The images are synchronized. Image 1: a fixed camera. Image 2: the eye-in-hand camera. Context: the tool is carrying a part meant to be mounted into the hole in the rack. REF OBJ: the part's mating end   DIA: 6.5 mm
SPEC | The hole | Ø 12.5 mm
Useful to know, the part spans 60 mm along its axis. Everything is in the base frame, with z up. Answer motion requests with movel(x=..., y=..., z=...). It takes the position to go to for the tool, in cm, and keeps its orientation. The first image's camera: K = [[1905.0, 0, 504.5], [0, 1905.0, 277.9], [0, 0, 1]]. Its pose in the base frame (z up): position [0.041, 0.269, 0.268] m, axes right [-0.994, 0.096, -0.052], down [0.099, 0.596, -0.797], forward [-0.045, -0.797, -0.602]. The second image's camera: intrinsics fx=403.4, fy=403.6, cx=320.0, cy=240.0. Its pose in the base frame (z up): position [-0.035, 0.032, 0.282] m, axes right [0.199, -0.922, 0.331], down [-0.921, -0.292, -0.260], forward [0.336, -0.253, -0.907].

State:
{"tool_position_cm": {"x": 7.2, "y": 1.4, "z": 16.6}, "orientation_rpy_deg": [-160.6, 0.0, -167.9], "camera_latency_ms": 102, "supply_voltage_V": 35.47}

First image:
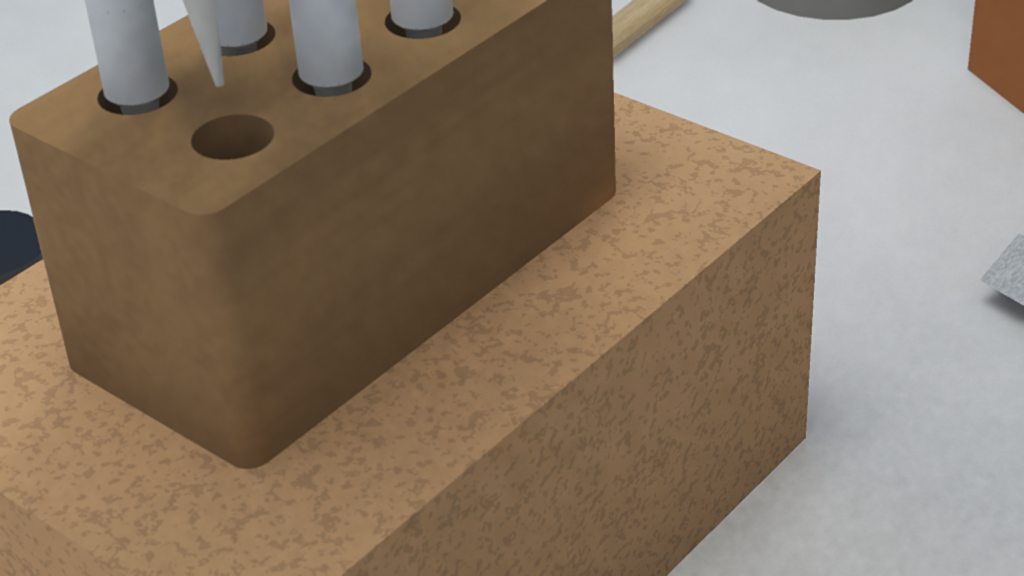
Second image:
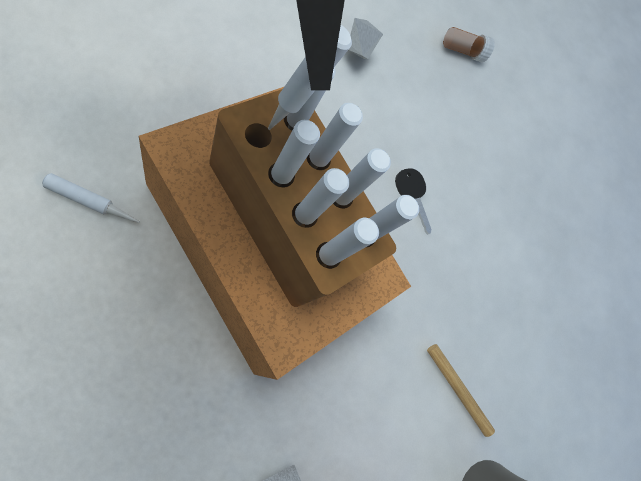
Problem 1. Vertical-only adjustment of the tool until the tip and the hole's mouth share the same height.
movel(x=7.2, y=1.4, z=15.9)
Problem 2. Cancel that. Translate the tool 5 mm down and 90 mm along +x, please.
movel(x=16.2, y=1.4, z=16.1)
